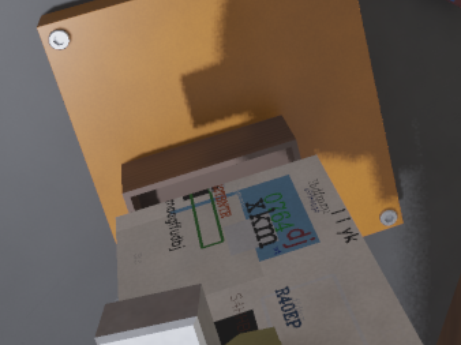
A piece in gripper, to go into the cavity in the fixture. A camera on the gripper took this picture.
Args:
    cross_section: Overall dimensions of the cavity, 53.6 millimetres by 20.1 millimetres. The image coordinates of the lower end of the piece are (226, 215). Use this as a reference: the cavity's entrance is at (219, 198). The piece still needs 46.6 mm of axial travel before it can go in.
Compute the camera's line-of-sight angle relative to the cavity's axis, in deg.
29.1

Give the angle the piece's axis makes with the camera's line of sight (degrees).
34.5

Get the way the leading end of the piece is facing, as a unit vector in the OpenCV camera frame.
[-0.20, -0.37, 0.91]

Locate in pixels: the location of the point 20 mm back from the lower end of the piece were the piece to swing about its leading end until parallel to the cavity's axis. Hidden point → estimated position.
(239, 258)

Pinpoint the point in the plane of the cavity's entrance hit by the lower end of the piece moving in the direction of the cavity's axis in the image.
(204, 141)

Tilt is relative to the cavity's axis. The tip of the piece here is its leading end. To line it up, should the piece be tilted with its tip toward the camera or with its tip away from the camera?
Tilt it 4.0° with its tip away from the camera.

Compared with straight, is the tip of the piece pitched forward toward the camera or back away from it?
The tip is pitched forward toward the camera.

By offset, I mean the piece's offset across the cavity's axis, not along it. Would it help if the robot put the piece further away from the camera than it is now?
Yes

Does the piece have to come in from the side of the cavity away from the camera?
No

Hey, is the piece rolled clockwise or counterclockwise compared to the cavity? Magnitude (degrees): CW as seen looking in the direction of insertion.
0.0°

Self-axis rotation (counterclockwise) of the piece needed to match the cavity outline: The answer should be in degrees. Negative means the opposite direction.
0.0

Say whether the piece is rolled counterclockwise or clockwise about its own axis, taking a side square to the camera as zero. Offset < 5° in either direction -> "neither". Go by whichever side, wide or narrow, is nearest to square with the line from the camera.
neither
